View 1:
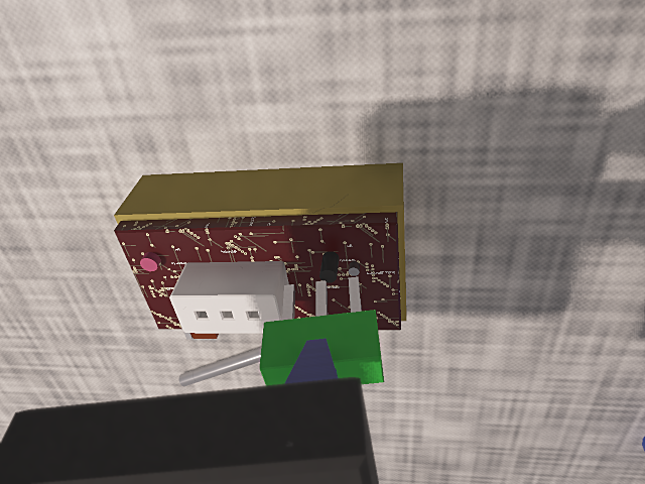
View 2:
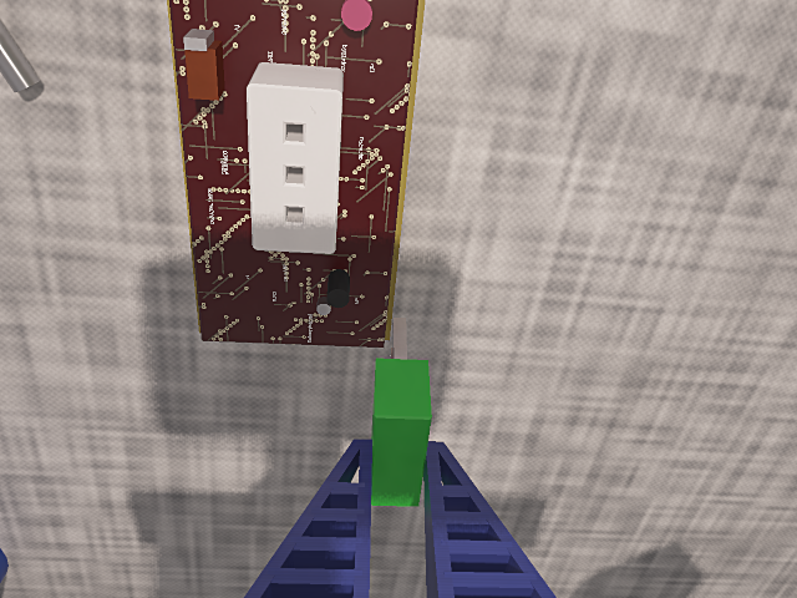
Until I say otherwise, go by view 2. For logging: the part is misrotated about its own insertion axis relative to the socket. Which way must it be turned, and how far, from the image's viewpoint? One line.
clockwise 2 degrees

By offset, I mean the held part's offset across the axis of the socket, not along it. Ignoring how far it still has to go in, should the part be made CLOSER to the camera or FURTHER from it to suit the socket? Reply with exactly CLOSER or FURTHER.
CLOSER

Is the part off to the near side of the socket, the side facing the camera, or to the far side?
far

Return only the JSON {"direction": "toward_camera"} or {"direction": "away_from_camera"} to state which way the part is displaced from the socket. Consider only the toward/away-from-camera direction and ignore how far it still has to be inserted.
{"direction": "away_from_camera"}

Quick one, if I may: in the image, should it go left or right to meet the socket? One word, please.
left

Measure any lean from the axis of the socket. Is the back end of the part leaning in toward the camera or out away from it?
away

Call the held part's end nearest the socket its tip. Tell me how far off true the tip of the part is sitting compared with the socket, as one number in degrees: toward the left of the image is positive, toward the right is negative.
-2°
